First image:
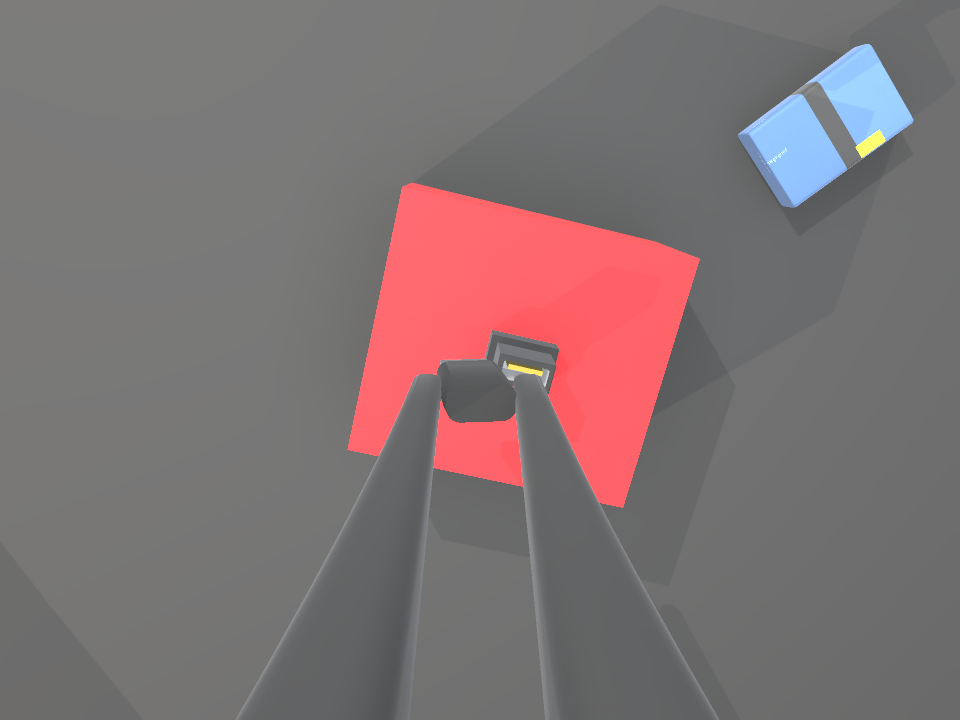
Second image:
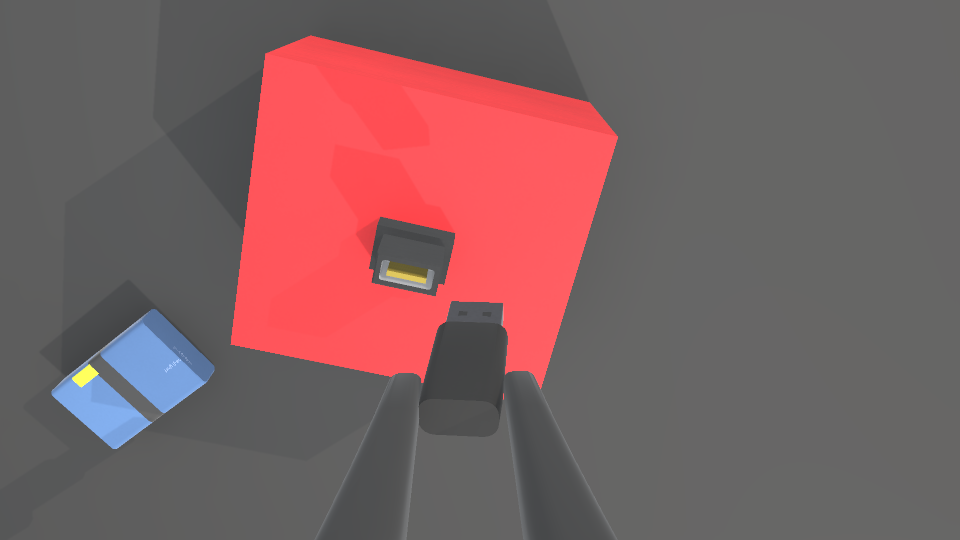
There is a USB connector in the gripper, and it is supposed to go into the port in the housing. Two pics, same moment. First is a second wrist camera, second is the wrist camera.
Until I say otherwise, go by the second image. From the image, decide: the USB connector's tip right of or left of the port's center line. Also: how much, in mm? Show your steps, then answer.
Tip at [477, 309], port at [406, 274]
Gap along the axis ≈ 10.0 mm
Pushed straight in, it lands at [477, 292]
Its miss has a component of 72.1 px right
Scale that way ≈ 4.19 px/mm
Offset = 72.1 / 4.19 = 17.2 mm
=> right, 17.2 mm
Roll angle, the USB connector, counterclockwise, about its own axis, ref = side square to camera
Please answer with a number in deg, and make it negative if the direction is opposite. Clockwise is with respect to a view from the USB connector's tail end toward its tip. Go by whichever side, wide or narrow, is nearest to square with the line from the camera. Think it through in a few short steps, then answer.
Across its tip, its midline runs from [451, 309] to [503, 310]
Square to the camera, that would run from [451, 305] to [503, 314]
So it's rolled about 9° counterclockwise
=> 9
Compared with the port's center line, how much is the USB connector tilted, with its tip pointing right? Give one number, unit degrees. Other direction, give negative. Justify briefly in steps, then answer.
Tip at [477, 309]
30 mm back along its center line: [463, 386]
If it were straight, that would be at [476, 377]
The difference has a component of 11.7 px left
At about 5.24 px/mm, that's 11.7 / 5.24 = 2.2 mm
Its tail end leans asin(2.2 / 30) = 4° that way, so its tip points right
=> 4
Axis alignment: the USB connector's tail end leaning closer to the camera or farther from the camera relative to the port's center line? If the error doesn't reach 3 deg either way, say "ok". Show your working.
If it were straight, the USB connector would be seen about 25° from end-on
It's seen about 30° from end-on
Its tail end leans 30 - 25 = 5° farther from the camera, so its tip points closer to the camera
=> farther
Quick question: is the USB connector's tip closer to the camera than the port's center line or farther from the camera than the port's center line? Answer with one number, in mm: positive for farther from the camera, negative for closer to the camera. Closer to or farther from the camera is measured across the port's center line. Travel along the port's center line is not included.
2.3
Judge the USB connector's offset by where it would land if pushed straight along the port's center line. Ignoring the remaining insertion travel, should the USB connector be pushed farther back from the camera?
No.
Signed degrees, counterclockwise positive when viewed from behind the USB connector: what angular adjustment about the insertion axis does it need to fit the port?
-13
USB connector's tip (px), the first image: [463, 367]
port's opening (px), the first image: [524, 374]
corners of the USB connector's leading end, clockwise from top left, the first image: [439, 359], [486, 358], [486, 375], [440, 376]
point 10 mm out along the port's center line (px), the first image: [528, 384]
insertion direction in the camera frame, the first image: [-0.03, -0.25, 0.97]
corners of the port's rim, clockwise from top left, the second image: [382, 259], [435, 270], [430, 290], [378, 279]
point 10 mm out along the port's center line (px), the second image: [402, 292]
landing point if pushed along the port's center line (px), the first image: [462, 358]
